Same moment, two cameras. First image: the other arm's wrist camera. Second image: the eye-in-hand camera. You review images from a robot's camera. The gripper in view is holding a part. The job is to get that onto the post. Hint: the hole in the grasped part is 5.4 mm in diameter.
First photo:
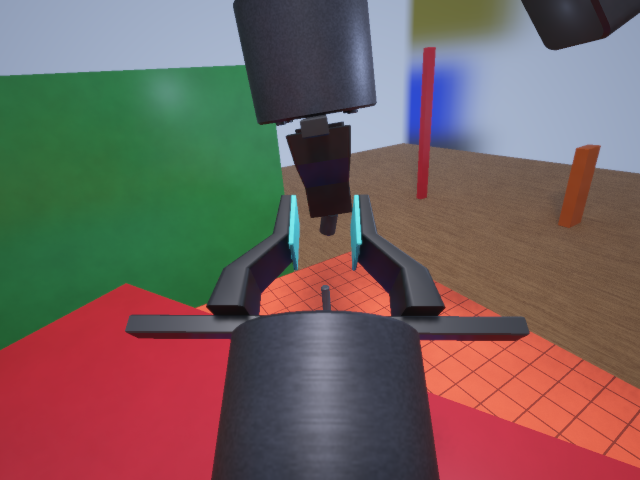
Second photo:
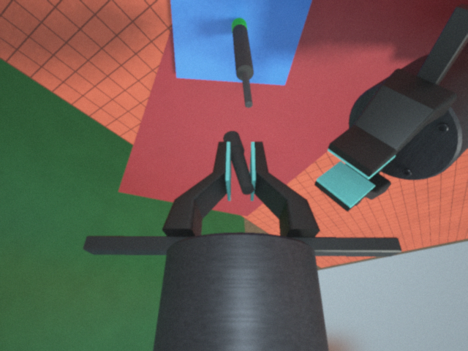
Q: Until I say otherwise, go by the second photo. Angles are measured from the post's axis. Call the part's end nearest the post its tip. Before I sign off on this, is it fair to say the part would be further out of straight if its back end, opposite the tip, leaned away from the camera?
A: No
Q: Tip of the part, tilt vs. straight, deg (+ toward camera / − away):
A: -11°
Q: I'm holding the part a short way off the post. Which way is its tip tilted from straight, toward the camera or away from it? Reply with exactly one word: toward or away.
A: away
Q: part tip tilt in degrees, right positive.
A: -9
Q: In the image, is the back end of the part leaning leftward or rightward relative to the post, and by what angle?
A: Rightward, 9°
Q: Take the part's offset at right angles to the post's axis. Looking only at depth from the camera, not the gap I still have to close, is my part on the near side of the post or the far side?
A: It's on the near side.
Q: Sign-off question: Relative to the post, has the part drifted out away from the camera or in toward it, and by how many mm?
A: In toward the camera, 4 mm
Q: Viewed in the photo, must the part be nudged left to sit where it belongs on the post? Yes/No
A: No
